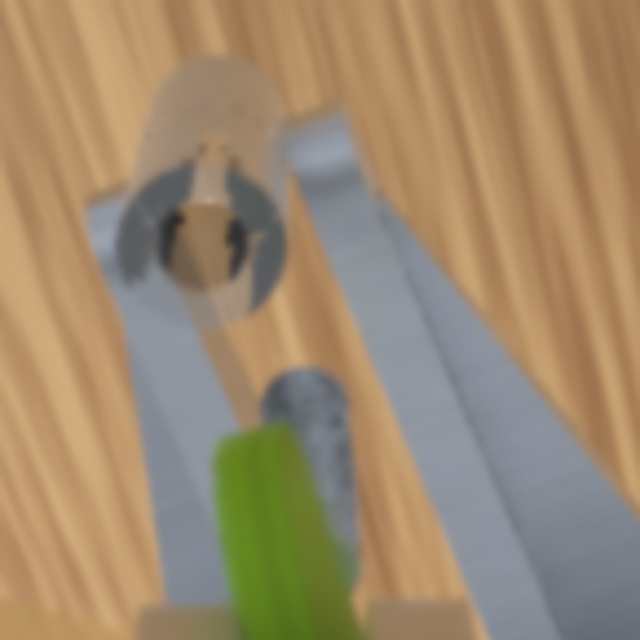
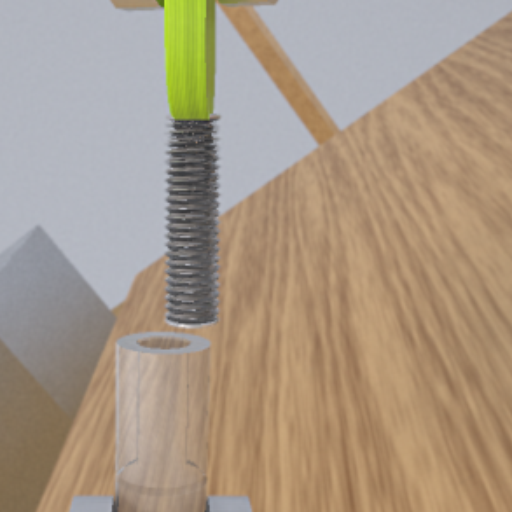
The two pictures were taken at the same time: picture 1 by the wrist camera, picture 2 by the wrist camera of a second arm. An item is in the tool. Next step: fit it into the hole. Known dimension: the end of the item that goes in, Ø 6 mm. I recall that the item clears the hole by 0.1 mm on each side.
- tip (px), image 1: (305, 405)
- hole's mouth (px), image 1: (201, 247)
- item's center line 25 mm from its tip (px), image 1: (309, 601)
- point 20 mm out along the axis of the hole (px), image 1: (188, 352)
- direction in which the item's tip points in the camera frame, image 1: [-0.01, -0.30, 0.95]
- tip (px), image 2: (192, 321)
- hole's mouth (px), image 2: (163, 342)
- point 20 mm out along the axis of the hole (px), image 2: (166, 176)
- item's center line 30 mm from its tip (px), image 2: (193, 31)
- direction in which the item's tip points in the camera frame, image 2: [0.00, 0.98, 0.22]
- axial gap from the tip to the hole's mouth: 5 mm
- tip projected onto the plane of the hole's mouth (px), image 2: (191, 366)
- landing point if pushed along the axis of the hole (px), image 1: (304, 377)
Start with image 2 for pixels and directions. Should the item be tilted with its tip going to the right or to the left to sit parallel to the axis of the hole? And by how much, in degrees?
left, 1°
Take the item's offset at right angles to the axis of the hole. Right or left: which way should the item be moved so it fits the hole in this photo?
left
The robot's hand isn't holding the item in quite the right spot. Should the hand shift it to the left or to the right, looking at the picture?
It should shift it to the left.
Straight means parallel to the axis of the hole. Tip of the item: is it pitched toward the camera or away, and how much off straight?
Away, 3°
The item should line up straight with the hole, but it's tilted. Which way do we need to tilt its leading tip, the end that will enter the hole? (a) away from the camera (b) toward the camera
b
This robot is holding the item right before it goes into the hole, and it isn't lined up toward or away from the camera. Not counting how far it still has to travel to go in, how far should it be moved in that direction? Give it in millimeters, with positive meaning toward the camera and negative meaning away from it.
-11 mm
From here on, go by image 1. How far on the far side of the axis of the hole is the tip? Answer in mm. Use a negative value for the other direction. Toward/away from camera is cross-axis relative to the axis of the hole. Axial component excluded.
9
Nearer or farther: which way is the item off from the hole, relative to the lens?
Farther
